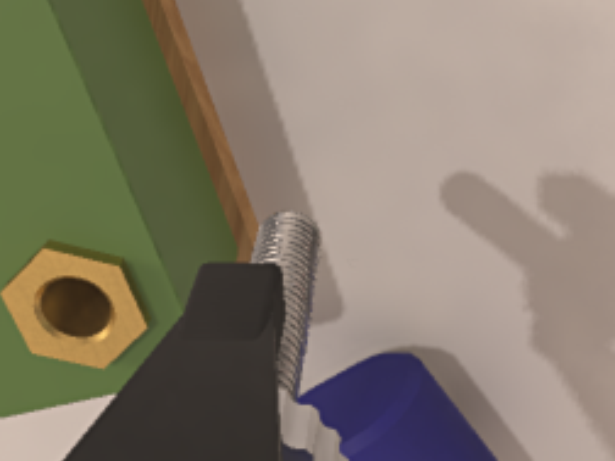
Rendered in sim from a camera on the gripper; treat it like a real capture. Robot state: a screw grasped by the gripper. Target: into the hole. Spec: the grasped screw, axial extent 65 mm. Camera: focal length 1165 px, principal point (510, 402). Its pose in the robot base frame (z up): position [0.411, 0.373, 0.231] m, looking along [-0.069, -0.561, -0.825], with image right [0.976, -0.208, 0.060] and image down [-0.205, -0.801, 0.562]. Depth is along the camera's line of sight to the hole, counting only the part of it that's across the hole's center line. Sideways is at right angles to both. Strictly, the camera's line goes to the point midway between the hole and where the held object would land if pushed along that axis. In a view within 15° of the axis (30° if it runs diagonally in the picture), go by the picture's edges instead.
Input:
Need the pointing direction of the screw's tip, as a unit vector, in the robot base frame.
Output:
[0.00, 0.00, -1.00]

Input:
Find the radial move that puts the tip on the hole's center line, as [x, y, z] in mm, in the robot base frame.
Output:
[-41.9, -9.7, 0.0]

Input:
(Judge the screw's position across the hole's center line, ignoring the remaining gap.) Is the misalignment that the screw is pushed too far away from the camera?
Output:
No

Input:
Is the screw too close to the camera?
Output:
Yes.

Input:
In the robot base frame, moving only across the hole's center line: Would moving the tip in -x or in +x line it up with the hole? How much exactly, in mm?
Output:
-x, 42 mm

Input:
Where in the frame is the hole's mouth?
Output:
(74, 310)

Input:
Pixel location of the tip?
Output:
(290, 238)

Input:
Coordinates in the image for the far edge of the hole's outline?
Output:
(66, 337)

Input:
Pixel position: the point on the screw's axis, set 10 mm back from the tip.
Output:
(283, 269)

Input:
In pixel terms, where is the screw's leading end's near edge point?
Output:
(301, 212)

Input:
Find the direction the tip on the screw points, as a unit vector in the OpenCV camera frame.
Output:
[-0.06, -0.56, 0.82]

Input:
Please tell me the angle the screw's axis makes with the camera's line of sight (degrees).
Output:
27 degrees

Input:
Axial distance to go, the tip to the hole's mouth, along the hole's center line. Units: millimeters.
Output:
12 mm

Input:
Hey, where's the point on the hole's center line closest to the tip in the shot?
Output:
(55, 349)

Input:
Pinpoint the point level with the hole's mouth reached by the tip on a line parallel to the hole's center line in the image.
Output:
(297, 204)
